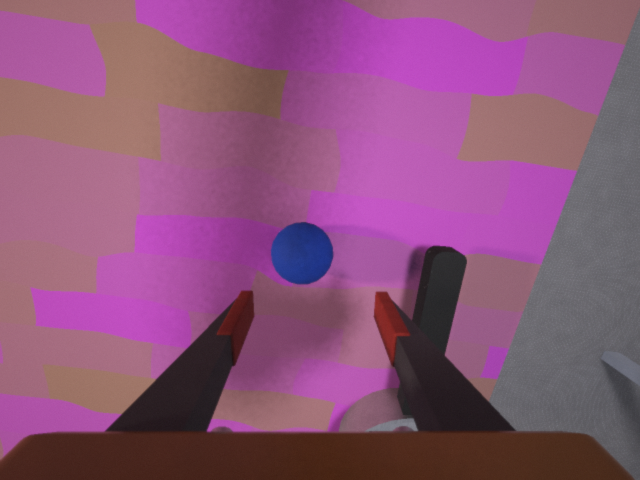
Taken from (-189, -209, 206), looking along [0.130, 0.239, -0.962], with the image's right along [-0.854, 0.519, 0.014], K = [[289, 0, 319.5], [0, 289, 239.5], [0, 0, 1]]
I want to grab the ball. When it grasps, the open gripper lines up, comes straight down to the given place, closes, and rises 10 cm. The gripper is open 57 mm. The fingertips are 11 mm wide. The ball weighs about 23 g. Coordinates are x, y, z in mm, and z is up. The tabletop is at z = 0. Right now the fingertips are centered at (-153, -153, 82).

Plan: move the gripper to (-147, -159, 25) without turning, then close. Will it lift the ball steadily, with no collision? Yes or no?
Yes
